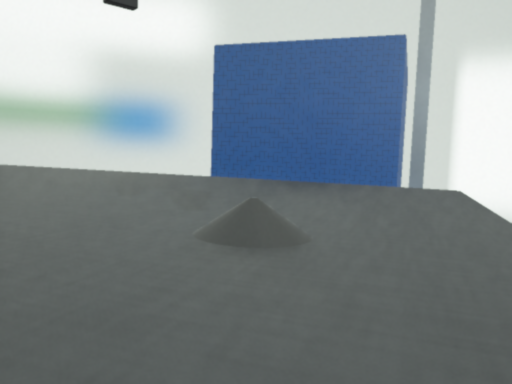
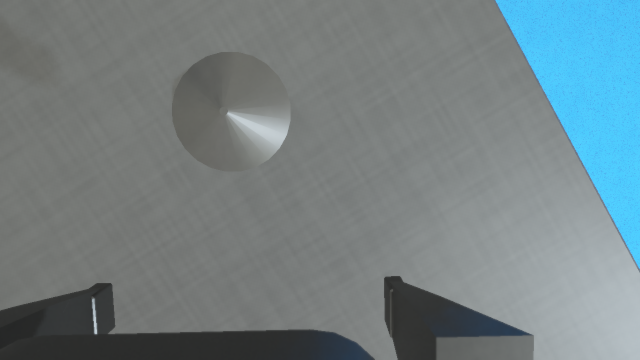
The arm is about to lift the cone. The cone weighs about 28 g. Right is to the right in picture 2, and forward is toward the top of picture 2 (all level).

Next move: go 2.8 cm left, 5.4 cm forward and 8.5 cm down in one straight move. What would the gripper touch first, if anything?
Nothing
